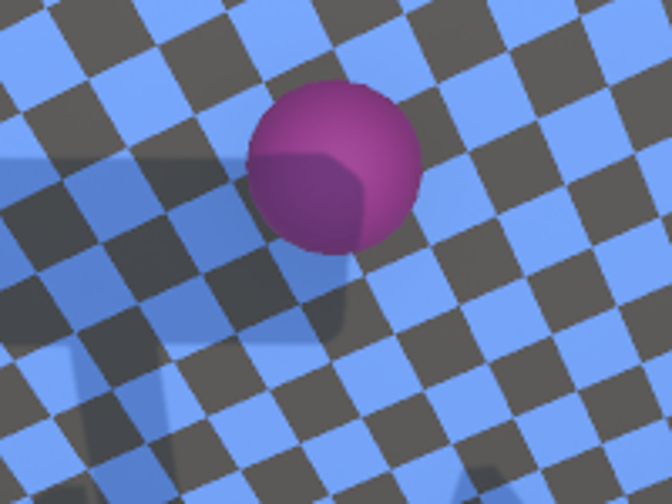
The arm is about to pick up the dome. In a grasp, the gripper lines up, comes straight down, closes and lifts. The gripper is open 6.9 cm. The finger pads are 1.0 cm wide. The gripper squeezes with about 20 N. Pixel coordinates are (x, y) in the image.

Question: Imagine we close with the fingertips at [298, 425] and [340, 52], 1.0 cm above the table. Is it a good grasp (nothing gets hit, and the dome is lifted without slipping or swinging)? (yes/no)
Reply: no
